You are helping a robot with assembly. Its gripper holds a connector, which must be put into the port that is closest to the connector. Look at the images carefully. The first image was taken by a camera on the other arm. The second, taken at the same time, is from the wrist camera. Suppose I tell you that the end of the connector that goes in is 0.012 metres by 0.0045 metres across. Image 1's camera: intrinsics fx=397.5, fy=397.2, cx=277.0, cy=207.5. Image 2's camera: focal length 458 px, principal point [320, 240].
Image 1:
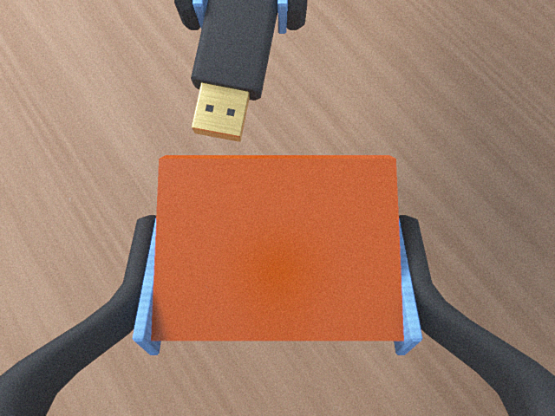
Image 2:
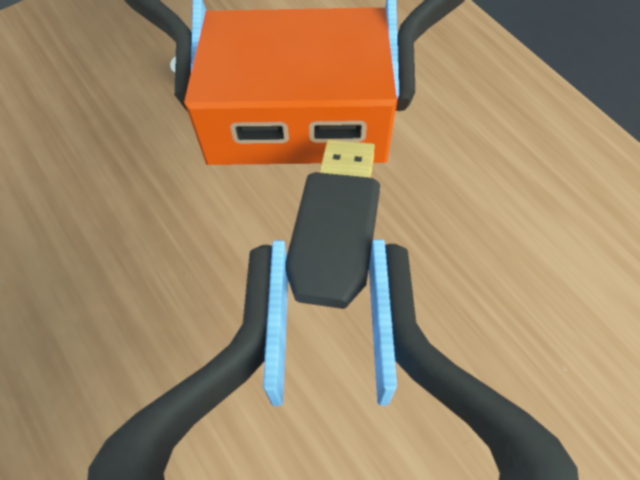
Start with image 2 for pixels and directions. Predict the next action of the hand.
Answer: Tilt the connector's back end 10° right, pivoting on its leading end. Turn it 3° clockwise, as seen from its back end. Shift the connector 3 mm left and 1 mm farther from the camera. Then guide it straight in.

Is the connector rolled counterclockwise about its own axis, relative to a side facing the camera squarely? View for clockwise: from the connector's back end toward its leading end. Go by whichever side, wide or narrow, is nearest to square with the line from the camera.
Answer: yes
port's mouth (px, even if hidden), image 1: [229, 164]
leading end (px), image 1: [216, 135]
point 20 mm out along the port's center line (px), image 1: [230, 88]
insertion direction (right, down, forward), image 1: [0.00, 0.99, -0.14]
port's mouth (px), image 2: [337, 131]
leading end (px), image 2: [350, 147]
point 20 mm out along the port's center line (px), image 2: [339, 191]
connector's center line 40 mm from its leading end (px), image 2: [323, 286]
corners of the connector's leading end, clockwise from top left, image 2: [327, 139], [374, 143], [373, 155], [328, 151]
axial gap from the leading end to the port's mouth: 7 mm
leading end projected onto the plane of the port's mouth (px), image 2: [349, 127]
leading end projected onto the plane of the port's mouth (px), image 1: [215, 163]
